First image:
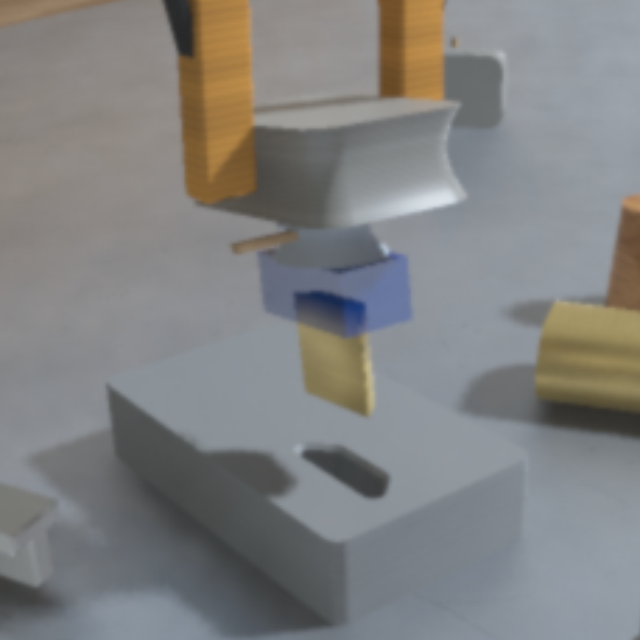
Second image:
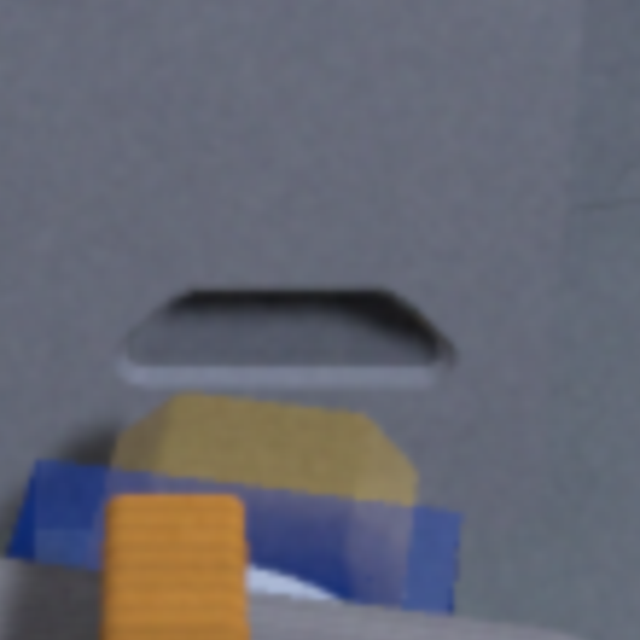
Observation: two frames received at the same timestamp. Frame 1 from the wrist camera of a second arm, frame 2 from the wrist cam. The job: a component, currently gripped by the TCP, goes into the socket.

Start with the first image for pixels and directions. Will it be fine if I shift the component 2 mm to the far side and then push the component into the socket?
Not yet. That move goes the wrong way. Swing the component's back end 4.2° right and 7.2° to the near side, pivoting on its tip. Roll it 2.7° counterclockwise, as seen from its back end. Shift the component 2 mm to the near side. Then slide it straight in.
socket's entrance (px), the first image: [346, 466]
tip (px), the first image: [344, 401]
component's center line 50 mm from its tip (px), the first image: [317, 134]
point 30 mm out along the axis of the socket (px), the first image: [343, 321]
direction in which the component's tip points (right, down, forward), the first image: [0.08, 0.94, 0.34]
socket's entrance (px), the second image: [285, 337]
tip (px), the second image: [270, 426]
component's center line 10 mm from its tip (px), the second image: [253, 511]
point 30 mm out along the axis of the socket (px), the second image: [301, 595]
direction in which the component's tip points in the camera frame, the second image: [0.14, -0.52, 0.84]
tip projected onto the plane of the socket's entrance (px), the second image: [265, 324]
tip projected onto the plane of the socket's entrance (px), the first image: [346, 461]
